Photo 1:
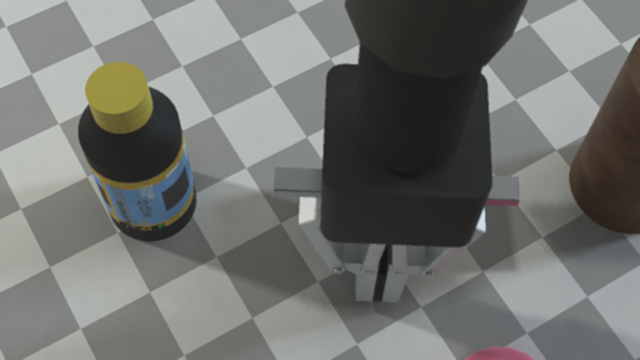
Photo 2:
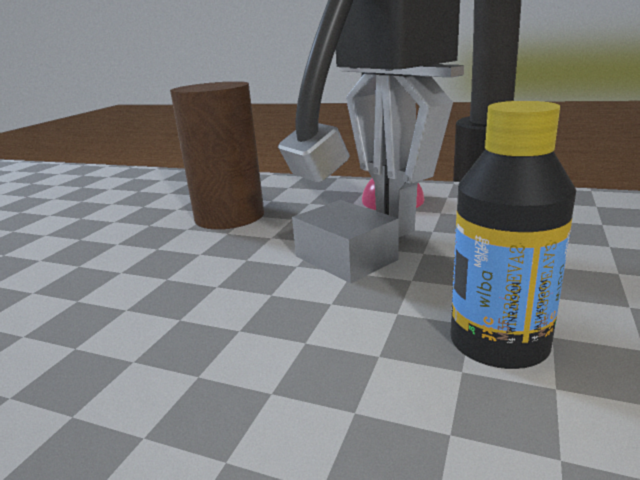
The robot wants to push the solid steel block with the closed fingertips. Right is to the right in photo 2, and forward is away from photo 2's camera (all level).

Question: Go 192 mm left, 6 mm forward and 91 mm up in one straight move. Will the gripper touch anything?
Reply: Yes.
